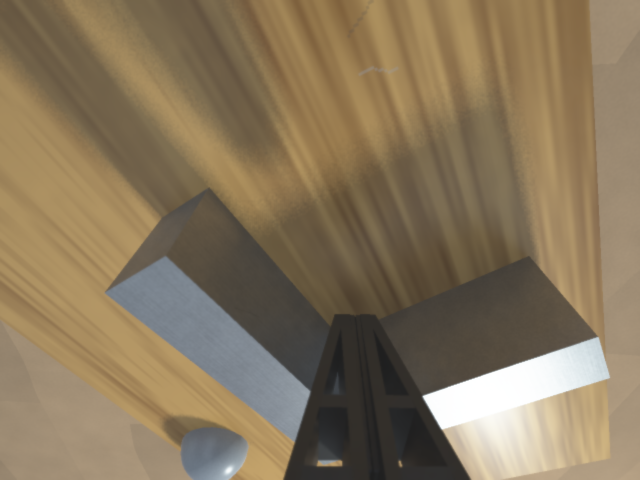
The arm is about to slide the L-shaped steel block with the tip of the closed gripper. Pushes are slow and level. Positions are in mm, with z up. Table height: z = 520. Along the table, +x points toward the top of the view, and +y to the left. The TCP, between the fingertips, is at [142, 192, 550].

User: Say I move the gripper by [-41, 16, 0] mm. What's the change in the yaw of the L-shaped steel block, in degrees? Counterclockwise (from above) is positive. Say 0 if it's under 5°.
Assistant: 21
